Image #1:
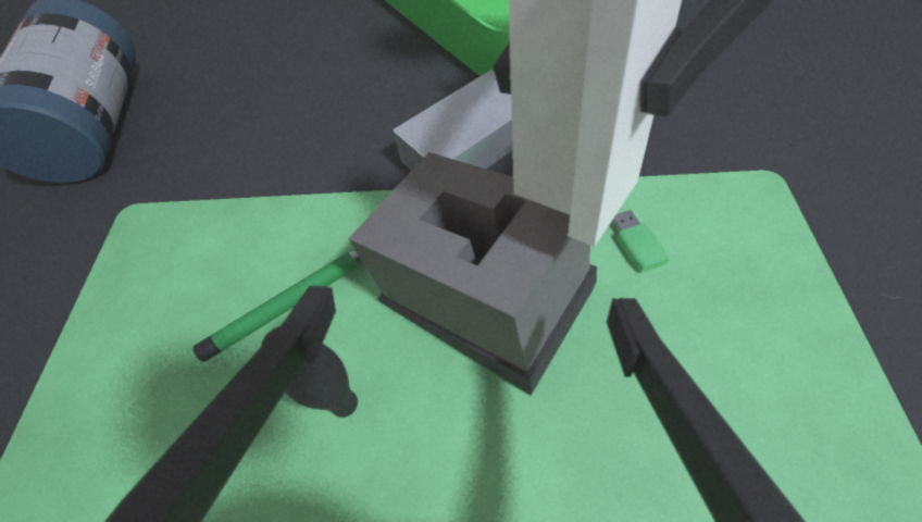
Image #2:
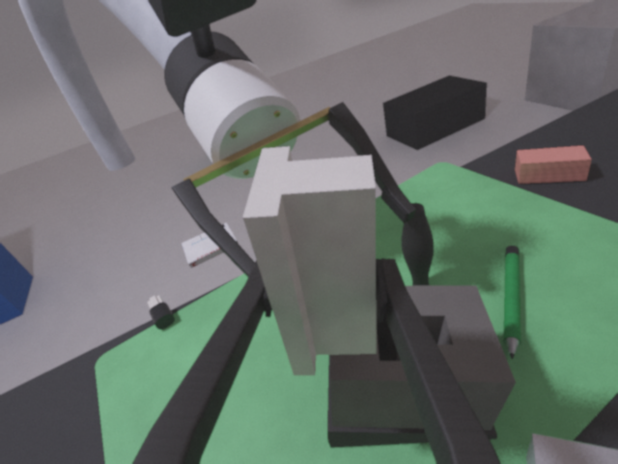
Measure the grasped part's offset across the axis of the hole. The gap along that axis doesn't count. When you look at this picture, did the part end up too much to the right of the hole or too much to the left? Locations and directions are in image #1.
right

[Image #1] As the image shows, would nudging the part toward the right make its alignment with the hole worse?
Yes

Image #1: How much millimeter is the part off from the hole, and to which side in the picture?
42.5 mm to the right

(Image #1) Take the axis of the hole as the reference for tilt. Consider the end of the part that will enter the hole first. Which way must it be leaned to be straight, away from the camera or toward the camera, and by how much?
Away from the camera, 2°

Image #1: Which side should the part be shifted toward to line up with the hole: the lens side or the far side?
the far side

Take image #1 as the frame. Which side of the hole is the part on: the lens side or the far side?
the lens side

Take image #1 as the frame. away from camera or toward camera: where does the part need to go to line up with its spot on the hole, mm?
away from camera, 12.4 mm

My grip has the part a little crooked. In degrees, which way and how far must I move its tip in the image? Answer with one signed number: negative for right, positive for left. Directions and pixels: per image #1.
-6°

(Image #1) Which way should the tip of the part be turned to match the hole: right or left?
Right

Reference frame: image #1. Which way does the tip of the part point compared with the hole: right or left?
Left
